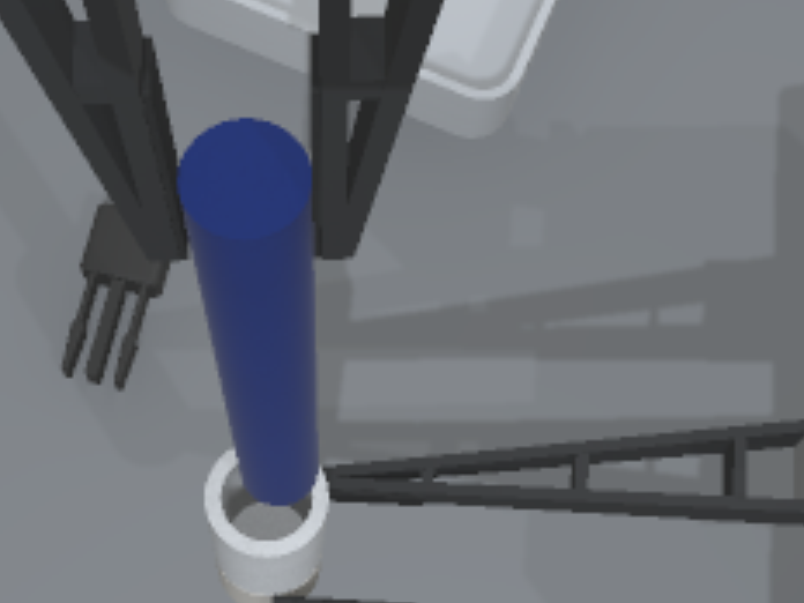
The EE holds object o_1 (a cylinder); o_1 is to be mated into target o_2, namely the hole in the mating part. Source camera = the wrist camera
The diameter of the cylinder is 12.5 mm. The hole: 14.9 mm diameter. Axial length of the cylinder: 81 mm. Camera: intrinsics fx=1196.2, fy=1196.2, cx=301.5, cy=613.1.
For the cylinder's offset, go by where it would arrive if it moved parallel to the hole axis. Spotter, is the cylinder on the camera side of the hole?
No

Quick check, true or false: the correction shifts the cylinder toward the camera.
True

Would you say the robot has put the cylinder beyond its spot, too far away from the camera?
Yes

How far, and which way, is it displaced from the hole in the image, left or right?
2 mm right

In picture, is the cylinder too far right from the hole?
Yes

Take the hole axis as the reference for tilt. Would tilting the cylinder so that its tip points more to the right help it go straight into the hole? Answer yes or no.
no

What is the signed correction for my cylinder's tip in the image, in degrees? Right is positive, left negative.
-2°

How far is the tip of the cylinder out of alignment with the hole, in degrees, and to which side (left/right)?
2 degrees, right
